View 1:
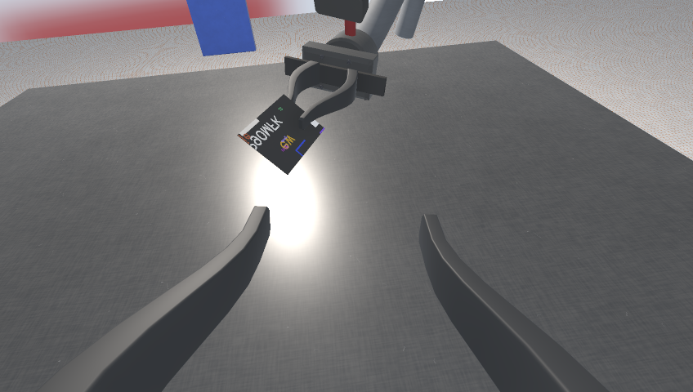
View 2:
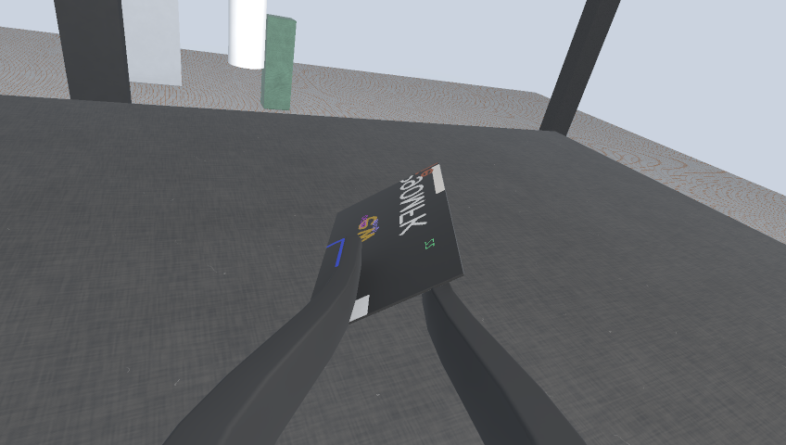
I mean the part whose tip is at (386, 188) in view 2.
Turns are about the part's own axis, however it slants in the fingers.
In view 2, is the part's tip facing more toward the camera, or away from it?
Away
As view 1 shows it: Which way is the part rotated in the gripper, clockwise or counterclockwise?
Clockwise
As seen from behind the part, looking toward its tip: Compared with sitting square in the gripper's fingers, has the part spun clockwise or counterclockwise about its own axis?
Counterclockwise
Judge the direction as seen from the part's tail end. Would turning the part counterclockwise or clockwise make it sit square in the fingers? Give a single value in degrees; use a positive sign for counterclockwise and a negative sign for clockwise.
-31
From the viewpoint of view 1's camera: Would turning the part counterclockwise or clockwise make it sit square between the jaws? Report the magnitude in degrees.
31 deg counterclockwise
